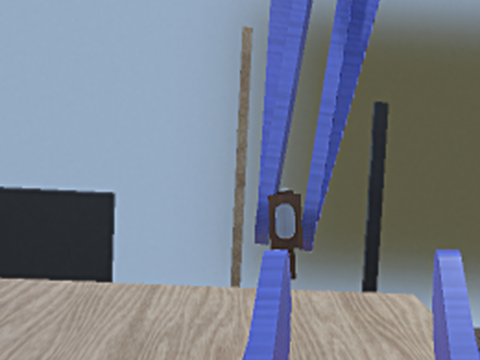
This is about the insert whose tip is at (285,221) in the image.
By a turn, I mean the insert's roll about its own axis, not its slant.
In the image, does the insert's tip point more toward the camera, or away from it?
Toward
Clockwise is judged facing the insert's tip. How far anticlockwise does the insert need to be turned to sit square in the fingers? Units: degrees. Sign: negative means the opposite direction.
-11
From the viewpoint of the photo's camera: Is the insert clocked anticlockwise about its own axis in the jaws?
Yes
